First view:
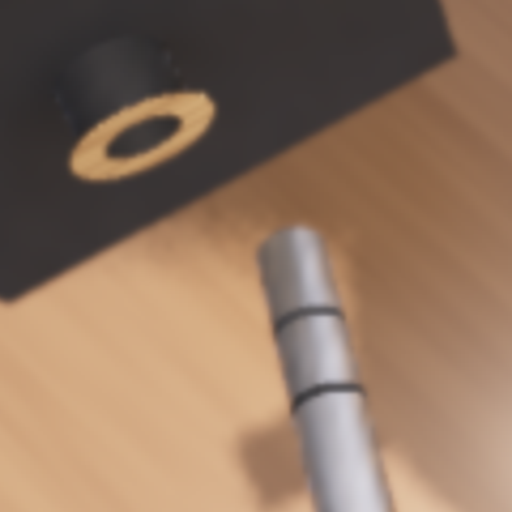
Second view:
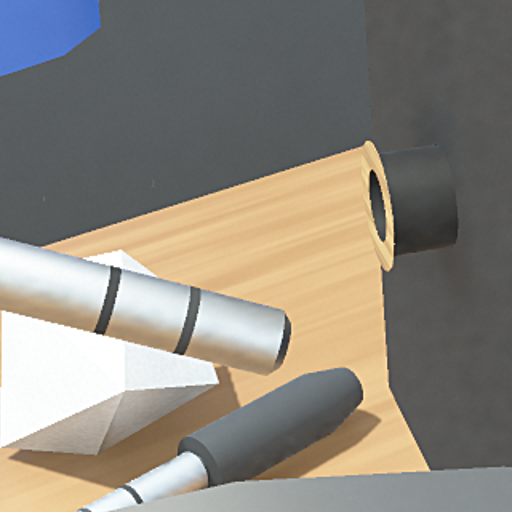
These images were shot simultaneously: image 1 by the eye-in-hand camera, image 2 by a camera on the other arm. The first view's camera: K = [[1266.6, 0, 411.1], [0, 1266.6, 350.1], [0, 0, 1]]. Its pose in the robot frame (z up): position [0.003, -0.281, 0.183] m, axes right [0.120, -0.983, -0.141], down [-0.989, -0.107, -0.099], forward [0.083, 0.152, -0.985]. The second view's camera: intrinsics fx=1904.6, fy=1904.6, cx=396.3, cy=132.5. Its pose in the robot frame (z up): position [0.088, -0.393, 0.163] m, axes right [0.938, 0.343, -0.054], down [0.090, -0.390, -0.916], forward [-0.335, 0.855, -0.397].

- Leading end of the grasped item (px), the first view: (288, 243)
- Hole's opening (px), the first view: (143, 137)
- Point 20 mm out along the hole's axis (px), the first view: (249, 350)
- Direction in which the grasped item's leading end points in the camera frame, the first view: [-0.24, -0.83, 0.50]
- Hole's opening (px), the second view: (377, 205)
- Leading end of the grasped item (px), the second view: (284, 345)
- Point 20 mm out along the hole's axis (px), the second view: (168, 239)
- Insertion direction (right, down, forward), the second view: [0.97, -0.15, 0.21]
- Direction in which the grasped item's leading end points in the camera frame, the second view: [0.94, 0.26, 0.22]
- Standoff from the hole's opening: 10.9 mm
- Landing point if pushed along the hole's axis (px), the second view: (397, 325)
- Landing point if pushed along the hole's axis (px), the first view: (234, 138)
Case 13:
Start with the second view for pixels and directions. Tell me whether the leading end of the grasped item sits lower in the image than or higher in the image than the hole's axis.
Lower
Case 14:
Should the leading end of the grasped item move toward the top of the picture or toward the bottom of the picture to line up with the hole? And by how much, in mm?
Up, 11.4 mm
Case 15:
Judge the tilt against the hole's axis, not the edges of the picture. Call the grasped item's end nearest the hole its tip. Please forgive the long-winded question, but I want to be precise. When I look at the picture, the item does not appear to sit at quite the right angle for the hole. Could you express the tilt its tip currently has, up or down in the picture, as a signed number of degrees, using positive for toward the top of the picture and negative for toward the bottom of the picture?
-24°
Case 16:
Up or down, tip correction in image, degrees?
Up 24°
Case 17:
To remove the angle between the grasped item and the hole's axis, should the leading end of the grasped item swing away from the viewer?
No
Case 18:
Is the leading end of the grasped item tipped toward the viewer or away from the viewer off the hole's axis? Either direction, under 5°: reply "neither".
neither
